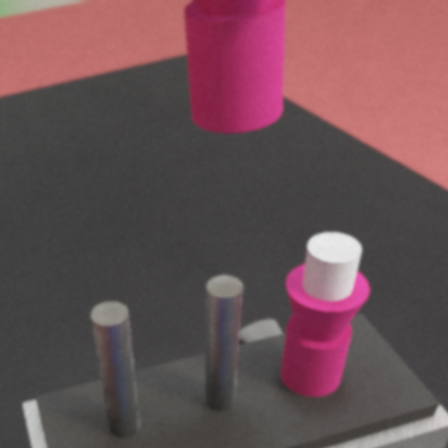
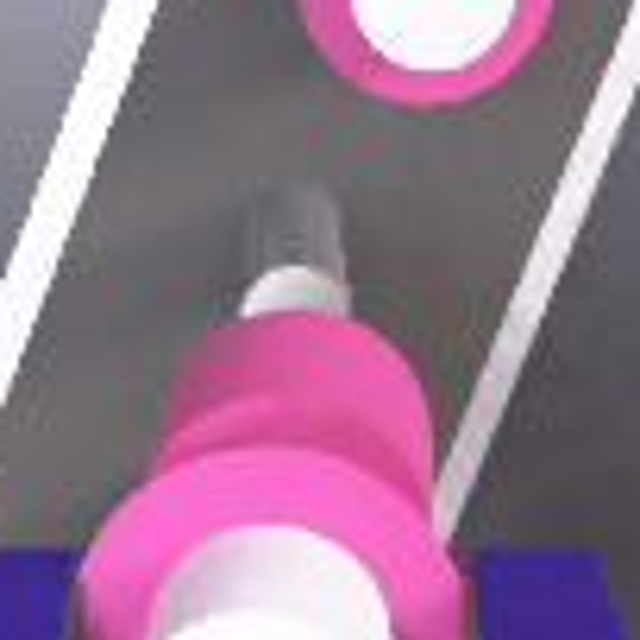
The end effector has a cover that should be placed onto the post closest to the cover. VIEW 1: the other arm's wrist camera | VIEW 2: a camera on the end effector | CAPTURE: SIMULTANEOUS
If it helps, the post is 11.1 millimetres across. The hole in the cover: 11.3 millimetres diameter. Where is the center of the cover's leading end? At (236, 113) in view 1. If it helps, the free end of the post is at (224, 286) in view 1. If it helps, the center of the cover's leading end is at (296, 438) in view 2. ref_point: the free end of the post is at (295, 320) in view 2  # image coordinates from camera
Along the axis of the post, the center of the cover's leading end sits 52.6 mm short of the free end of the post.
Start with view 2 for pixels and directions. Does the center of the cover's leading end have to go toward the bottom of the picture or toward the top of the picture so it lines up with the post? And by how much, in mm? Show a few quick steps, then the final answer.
Leading end at (296, 438), post at (295, 320)
Gap along the axis ≈ 52.6 mm
Pushed straight on, it lands at (295, 304)
Its miss has a component of 16.2 px toward the top of the picture
Scale that way ≈ 9.7 px/mm
Offset = 16.2 / 9.7 = 1.7 mm
Final answer: Down, 1.7 mm
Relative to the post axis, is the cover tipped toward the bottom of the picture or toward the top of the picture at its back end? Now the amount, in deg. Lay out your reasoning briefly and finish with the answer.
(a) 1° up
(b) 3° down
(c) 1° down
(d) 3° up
Leading end at (296, 438)
30 mm back along its center line: (278, 572)
If it were straight, that would be at (296, 549)
The difference has a component of 22.7 px toward the bottom of the picture
At about 13.76 px/mm, that's 22.7 / 13.76 = 1.6 mm
Its back end leans asin(1.6 / 30) = 3° that way, so its leading end points toward the top of the picture
Final answer: b
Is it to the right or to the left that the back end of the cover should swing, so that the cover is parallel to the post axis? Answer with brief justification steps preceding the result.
Leading end at (296, 438)
30 mm back along its center line: (278, 572)
If it were straight, that would be at (296, 549)
The difference has a component of 18.3 px to the left
At about 14.14 px/mm, that's 18.3 / 14.14 = 1.3 mm
Its back end leans asin(1.3 / 30) = 2° that way, so its leading end points to the right
Final answer: Right
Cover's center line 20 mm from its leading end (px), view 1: (234, 24)
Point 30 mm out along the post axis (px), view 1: (228, 198)
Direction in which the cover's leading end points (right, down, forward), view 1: [0.11, 0.69, 0.71]
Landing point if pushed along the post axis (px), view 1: (228, 284)
